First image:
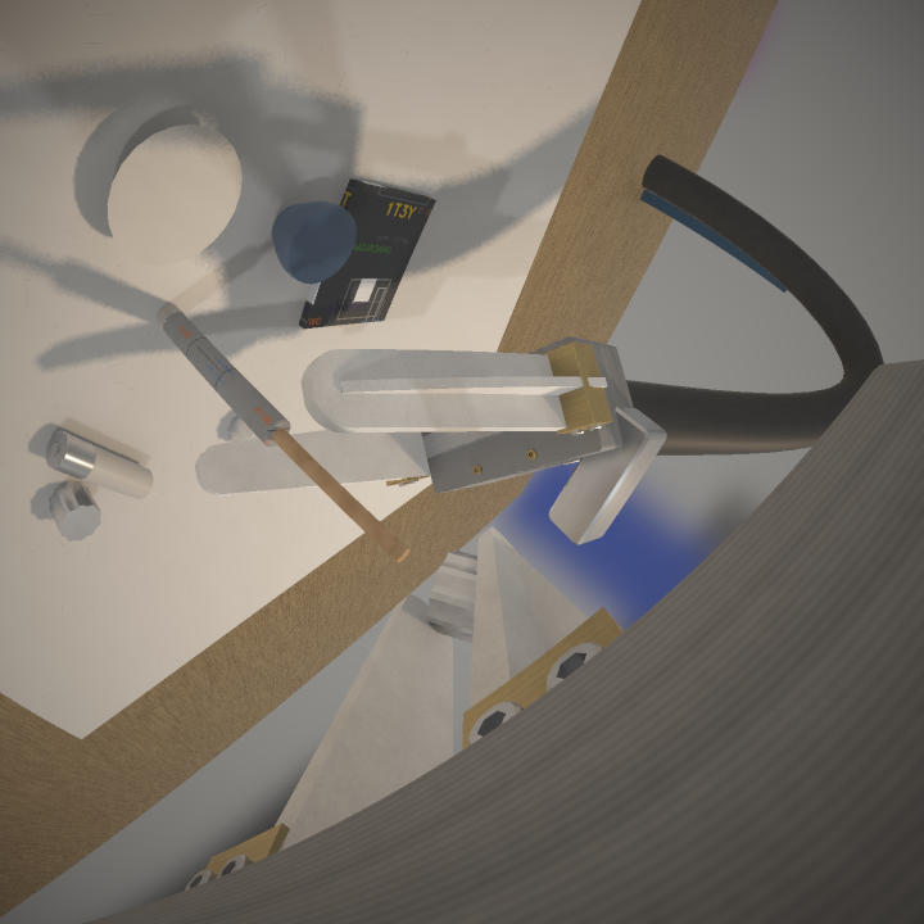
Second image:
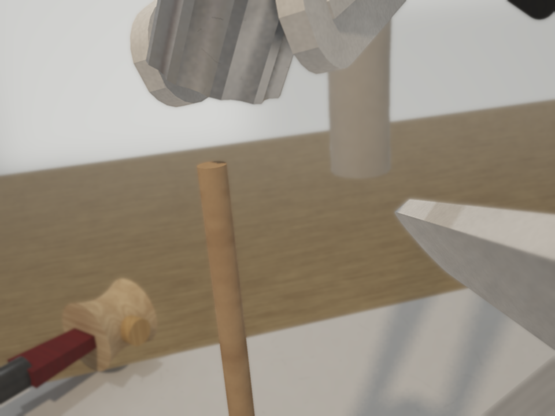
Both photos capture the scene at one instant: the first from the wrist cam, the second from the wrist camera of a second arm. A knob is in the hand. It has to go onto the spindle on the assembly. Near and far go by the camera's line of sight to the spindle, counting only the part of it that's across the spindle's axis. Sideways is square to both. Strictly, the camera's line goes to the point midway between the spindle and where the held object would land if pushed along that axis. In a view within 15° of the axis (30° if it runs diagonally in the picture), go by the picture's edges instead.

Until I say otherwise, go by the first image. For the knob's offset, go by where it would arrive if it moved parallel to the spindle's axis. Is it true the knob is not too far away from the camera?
Yes
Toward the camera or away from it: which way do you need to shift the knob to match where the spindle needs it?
Away
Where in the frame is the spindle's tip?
(403, 555)
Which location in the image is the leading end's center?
(442, 589)
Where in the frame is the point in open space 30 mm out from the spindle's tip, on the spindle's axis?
(474, 619)
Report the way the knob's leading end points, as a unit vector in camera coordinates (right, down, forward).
[-0.94, -0.22, 0.25]
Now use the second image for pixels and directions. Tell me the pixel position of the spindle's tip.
(211, 164)
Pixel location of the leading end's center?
(215, 72)
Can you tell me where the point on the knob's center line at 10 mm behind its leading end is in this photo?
(228, 19)
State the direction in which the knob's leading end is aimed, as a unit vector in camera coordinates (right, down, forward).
[-0.30, 0.82, 0.50]
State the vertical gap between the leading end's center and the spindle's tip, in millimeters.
16.8
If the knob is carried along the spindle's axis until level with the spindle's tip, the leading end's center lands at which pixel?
(225, 161)
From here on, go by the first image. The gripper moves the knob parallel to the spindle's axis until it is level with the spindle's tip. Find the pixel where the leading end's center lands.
(402, 553)
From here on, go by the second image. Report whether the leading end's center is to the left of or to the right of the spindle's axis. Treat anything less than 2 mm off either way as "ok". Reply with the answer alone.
right
